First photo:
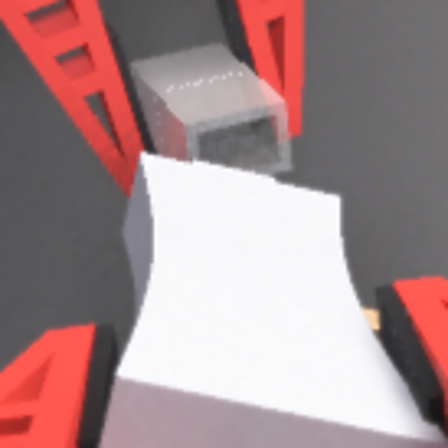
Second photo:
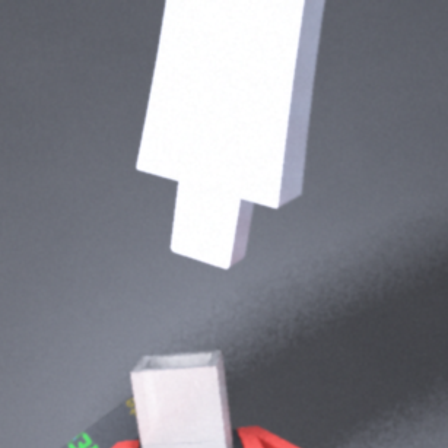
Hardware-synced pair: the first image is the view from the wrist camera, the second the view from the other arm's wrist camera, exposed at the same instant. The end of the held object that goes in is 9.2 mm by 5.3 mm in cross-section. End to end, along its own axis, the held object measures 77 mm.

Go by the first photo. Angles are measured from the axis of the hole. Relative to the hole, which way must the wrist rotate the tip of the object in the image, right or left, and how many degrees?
Left, 17 degrees

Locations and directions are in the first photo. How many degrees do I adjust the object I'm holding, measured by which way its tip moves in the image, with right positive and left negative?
-17°

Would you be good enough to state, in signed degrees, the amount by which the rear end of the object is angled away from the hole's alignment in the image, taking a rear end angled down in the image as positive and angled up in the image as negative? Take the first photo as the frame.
-11°

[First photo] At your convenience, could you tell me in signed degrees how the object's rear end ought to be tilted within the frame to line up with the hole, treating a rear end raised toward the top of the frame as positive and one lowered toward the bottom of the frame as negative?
-11°

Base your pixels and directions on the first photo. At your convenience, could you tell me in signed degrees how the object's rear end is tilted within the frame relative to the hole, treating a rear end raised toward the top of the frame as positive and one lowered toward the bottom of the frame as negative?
+11°

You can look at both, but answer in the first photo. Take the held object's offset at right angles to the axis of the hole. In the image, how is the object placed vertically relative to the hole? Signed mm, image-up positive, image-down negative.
+2.1 mm

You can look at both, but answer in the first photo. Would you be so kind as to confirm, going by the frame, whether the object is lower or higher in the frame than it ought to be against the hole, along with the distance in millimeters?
Higher, 2.1 mm

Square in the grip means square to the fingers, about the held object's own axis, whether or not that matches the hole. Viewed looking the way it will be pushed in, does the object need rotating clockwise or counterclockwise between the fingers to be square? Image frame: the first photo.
counterclockwise

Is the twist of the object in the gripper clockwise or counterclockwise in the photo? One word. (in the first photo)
clockwise

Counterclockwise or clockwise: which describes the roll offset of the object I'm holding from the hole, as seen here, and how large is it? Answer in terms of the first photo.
Clockwise, 21°.

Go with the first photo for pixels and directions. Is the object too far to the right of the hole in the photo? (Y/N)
N

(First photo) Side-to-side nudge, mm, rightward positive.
7.2 mm
